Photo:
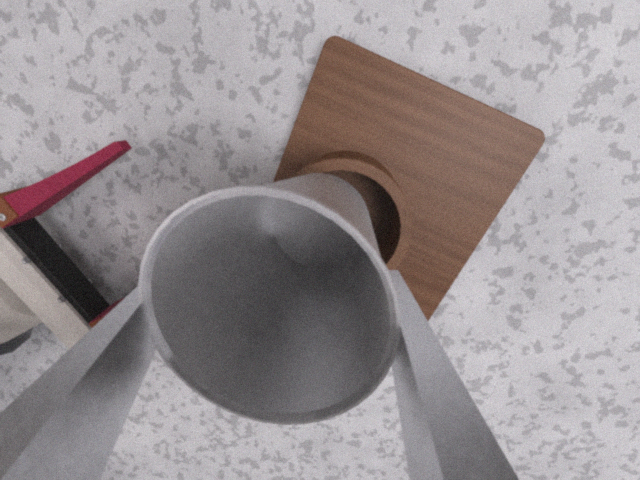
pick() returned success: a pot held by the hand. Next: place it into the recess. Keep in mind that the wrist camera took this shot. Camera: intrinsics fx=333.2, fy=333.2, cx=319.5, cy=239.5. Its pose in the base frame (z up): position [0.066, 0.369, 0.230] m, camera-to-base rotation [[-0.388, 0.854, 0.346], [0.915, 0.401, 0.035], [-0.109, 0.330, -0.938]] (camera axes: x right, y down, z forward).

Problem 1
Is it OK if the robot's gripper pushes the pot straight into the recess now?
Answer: No. Tilt the pot's back end 3° to the right, pivoting on its tip. Shift the pot 0.012 m to the right. Then push it straight in.
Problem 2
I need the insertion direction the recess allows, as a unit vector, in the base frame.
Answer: [0.00, 0.00, -1.00]
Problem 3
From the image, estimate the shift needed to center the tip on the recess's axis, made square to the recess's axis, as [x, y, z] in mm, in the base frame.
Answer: [-1.1, 11.9, 0.0]
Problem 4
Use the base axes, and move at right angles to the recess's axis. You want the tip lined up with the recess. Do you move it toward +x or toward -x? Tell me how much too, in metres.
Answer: 0.001 m -x
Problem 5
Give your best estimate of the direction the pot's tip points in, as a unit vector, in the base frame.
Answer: [-0.02, 0.05, -1.00]
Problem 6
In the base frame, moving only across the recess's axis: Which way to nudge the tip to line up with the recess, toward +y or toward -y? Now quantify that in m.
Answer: 0.012 m +y
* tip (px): (319, 223)
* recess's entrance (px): (340, 230)
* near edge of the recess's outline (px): (357, 172)
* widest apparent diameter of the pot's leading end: 100 px
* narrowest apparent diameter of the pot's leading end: 95 px
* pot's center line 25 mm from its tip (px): (310, 238)
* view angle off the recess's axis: 18°
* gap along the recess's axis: 0.002 m
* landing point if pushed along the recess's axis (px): (319, 222)
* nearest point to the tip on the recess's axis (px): (340, 230)
